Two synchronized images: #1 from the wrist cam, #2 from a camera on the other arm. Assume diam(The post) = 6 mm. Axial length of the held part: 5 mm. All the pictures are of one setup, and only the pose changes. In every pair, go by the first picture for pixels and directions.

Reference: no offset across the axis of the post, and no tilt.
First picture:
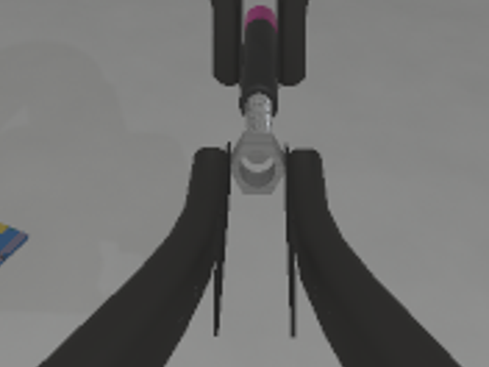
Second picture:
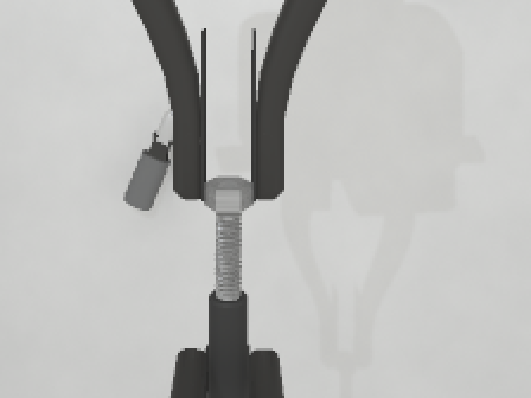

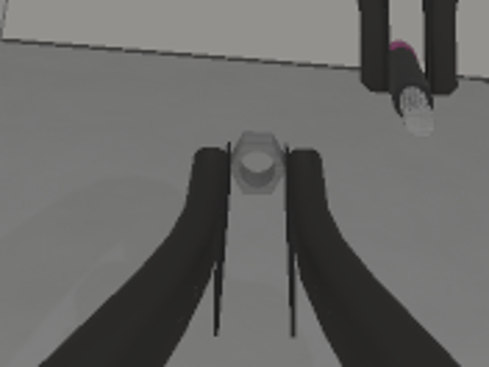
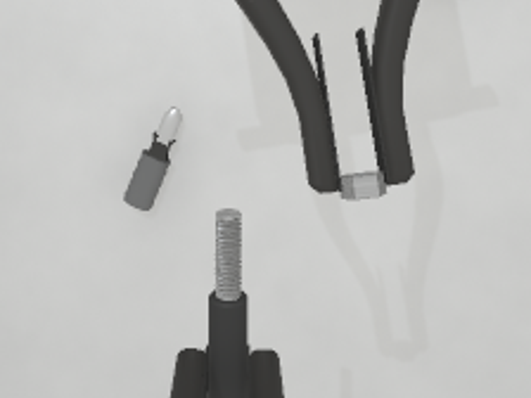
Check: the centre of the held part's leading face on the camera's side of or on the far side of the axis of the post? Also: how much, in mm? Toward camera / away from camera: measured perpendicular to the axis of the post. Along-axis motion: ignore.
far side, 10.5 mm

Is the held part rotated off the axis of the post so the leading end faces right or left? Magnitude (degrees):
left, 8 deg

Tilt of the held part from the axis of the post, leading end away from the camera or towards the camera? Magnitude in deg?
towards, 12 deg

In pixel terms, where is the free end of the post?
(419, 123)
